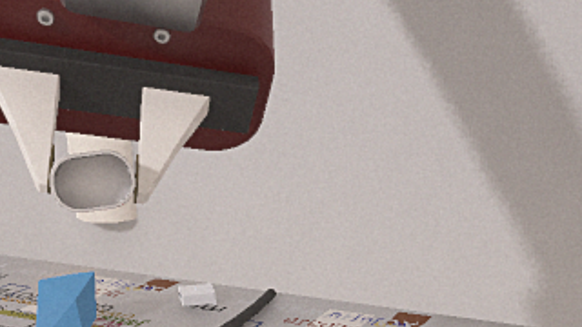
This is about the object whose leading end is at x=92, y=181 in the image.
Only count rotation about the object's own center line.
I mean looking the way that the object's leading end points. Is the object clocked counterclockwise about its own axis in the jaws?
no
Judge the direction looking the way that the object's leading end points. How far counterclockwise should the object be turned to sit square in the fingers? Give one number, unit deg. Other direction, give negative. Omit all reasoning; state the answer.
14.7
